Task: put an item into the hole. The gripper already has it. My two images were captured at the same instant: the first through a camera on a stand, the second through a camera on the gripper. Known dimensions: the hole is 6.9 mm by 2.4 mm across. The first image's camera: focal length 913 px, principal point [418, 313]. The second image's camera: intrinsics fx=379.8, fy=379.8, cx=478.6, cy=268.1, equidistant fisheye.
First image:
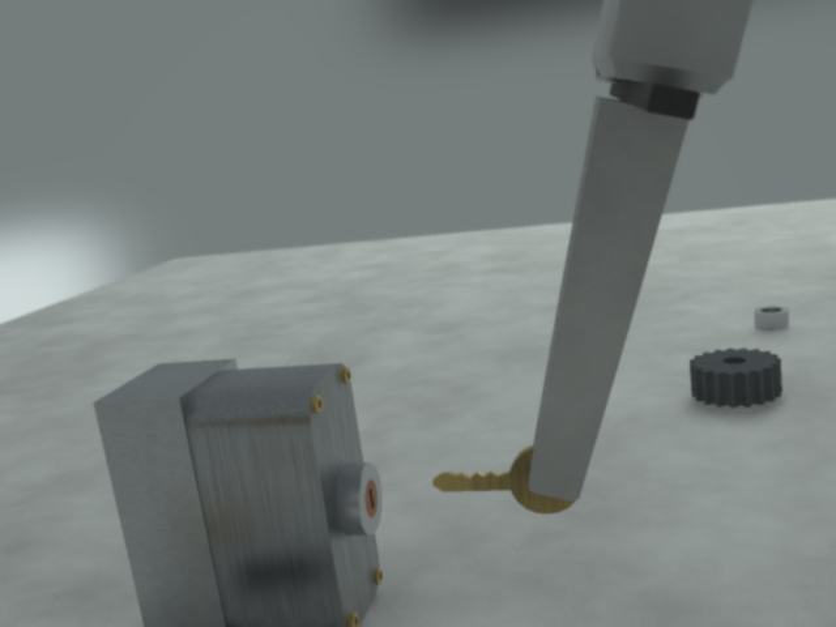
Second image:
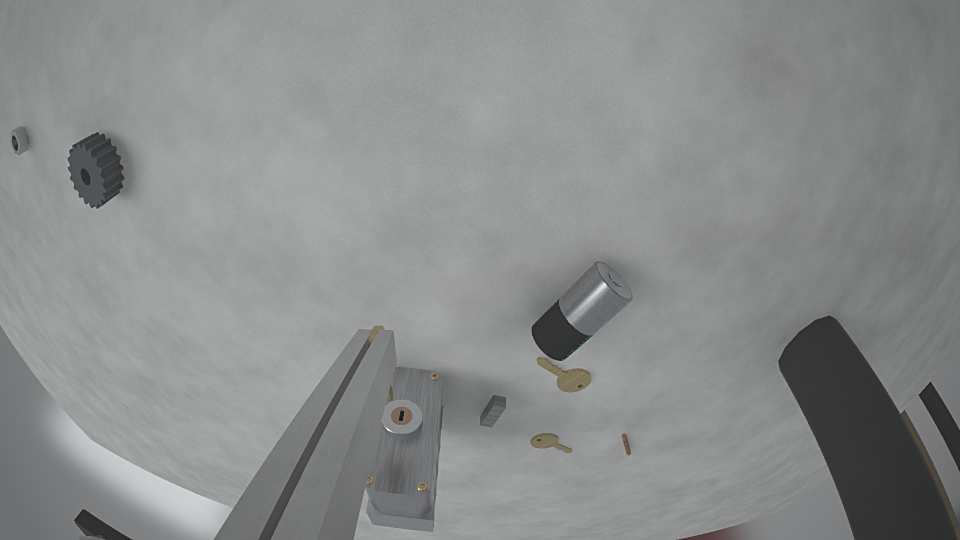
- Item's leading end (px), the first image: [433, 481]
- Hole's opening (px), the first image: [371, 498]
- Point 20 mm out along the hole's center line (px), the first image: [430, 497]
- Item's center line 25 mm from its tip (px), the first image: [510, 479]
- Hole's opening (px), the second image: [401, 415]
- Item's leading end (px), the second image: [391, 399]
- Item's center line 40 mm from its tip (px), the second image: [376, 344]
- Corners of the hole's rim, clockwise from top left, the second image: [400, 410], [404, 411], [402, 421], [398, 420]
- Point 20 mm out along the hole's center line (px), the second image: [399, 395]
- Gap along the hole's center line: 2.05 cm
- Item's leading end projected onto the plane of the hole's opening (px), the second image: [393, 420]
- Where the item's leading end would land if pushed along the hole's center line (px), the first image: [373, 483]
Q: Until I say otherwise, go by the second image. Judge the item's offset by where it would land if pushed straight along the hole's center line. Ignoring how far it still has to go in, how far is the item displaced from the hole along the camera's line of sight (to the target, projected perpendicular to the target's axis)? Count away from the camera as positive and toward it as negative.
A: -2.5 mm
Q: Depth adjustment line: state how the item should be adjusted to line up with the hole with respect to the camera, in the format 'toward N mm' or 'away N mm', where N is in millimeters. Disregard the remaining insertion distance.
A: away 2.5 mm
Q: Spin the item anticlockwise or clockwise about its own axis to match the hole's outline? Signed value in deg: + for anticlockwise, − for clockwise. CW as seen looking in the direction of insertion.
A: -1
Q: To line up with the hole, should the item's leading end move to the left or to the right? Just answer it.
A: Right
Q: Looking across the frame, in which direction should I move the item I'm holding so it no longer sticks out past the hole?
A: To the right.
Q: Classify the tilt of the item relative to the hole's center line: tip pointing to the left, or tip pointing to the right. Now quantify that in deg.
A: Right, 5 deg
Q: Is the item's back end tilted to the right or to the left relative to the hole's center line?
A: Left
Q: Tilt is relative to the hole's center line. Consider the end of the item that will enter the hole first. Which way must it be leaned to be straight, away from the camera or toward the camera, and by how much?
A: Away from the camera, 4°
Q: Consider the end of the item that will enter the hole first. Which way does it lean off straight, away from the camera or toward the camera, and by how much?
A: Toward the camera, 4°
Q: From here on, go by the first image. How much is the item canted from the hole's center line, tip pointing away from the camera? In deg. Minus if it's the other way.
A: -6
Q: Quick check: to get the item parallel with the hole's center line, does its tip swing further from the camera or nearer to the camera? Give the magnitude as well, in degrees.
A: Further, 6 deg
